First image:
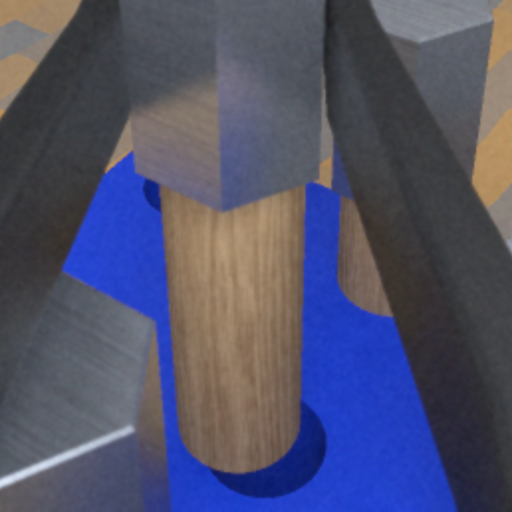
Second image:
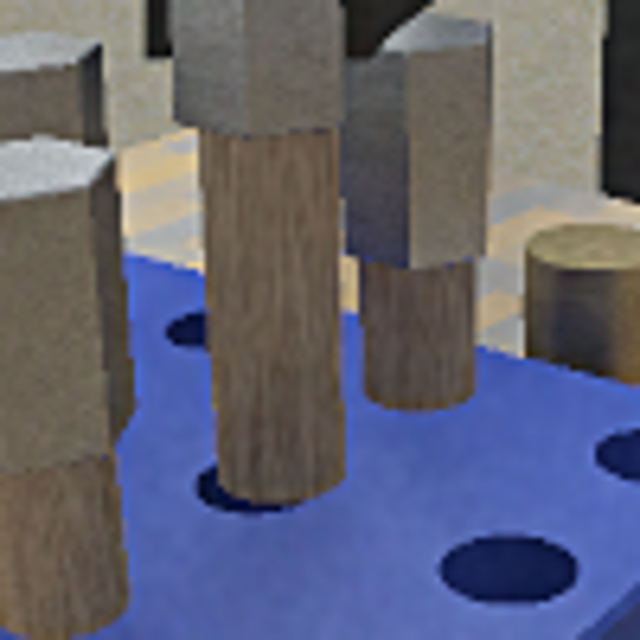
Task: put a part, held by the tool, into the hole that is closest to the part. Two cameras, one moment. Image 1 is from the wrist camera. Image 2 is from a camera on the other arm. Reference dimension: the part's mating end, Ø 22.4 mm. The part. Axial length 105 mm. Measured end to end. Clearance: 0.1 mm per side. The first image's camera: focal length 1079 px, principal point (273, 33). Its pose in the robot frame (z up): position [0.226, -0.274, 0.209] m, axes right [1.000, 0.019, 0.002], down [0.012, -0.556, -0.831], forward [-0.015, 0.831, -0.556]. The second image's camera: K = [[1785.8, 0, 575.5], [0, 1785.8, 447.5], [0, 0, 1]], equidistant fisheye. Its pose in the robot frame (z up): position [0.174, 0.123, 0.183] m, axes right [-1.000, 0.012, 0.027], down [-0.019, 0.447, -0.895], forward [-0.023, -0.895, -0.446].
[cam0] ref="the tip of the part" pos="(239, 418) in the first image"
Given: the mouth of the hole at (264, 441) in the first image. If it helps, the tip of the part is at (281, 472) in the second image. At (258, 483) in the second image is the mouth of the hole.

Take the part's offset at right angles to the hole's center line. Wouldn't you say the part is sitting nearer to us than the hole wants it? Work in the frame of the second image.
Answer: Yes
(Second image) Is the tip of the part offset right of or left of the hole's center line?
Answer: right
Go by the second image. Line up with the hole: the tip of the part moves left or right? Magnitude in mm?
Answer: 4.2 mm left
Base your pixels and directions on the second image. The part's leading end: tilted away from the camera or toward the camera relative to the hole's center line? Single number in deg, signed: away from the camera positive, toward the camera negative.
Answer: 0
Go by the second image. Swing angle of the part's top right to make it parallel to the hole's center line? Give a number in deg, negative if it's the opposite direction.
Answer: 0
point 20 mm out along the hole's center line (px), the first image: (264, 369)
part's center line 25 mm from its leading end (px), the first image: (236, 324)
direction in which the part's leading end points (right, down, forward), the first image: [0.00, 0.83, 0.55]
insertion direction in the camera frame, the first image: [0.00, 0.83, 0.56]
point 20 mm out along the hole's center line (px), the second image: (251, 378)
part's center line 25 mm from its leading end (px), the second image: (275, 339)
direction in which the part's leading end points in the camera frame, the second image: [-0.03, 0.89, 0.45]
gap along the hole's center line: 3.4 mm
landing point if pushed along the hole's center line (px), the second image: (282, 490)
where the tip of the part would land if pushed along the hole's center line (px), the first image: (239, 429)
